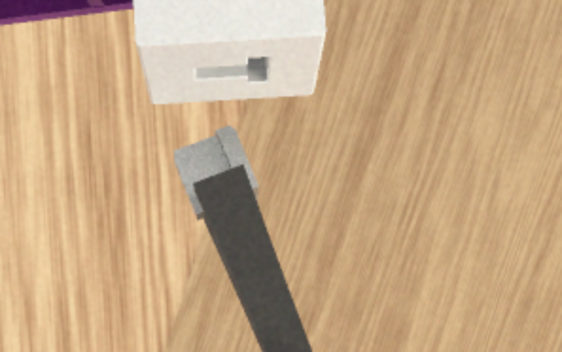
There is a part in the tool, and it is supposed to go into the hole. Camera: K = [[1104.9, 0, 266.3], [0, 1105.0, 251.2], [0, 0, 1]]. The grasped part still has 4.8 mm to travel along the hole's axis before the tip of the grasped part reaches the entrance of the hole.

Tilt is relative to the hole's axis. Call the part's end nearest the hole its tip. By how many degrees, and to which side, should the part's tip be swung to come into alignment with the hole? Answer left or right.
18 degrees, right

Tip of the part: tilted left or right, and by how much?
Left by 18°

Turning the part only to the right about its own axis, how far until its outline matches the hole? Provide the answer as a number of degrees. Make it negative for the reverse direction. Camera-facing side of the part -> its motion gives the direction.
0

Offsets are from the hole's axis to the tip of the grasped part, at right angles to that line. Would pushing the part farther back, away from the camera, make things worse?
Yes

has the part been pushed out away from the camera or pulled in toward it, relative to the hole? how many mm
pushed out away from the camera, 12.5 mm

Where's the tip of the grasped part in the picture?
(202, 143)

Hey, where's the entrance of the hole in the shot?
(232, 72)

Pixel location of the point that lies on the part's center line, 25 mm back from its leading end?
(275, 324)

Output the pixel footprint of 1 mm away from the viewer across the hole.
2.9

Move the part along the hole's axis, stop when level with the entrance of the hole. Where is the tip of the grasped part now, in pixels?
(200, 107)
